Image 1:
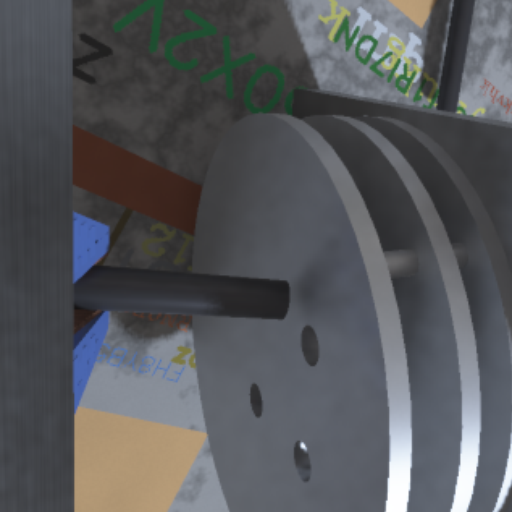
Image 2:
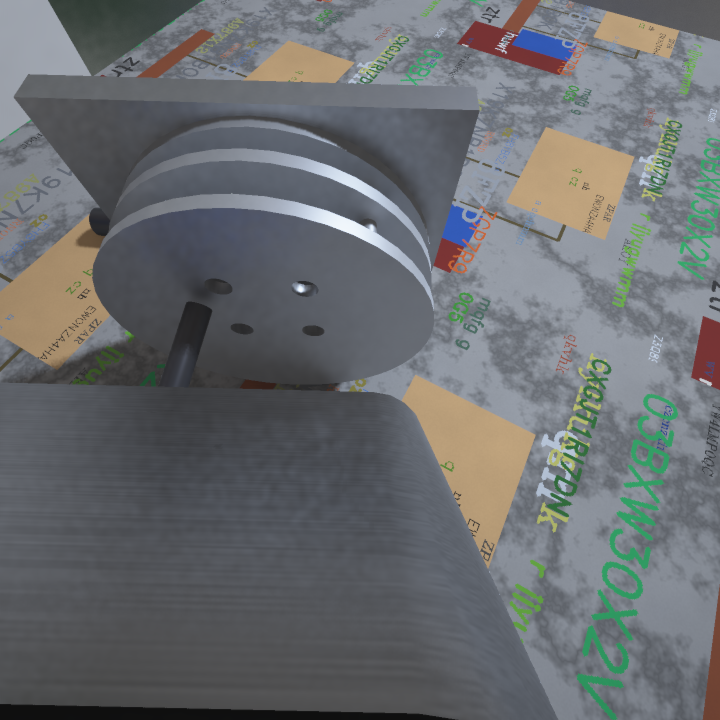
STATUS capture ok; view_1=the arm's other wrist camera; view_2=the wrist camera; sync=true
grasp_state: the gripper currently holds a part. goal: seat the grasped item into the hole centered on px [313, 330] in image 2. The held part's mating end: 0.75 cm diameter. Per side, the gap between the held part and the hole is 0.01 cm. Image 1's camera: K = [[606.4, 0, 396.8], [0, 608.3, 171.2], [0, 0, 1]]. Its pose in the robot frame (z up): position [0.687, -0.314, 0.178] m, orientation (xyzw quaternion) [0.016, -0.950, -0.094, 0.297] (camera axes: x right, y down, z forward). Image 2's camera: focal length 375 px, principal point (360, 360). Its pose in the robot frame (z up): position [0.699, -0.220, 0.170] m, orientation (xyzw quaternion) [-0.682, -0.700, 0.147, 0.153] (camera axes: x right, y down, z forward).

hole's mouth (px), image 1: (256, 400)
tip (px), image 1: (283, 299)
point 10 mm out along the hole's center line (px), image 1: (213, 411)
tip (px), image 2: (199, 307)
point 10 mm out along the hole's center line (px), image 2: (311, 357)
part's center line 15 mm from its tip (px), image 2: (183, 354)
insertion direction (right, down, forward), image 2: [0.02, -0.91, 0.41]
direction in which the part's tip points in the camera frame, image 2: [0.18, -0.95, 0.26]
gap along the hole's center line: 3 mm
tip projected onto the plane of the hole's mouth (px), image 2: (201, 298)
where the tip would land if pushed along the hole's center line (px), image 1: (297, 297)
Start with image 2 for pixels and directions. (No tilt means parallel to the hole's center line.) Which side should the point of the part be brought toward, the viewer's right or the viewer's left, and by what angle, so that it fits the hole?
The viewer's left, 6°
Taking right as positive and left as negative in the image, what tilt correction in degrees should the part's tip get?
-6°
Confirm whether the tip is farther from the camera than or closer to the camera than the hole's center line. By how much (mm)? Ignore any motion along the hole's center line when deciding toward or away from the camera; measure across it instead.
8 mm closer
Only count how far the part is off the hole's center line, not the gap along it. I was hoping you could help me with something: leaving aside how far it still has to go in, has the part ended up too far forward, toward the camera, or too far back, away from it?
forward
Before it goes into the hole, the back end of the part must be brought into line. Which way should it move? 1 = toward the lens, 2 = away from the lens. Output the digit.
1
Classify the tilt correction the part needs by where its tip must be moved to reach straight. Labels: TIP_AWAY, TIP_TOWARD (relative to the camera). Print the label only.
TIP_AWAY
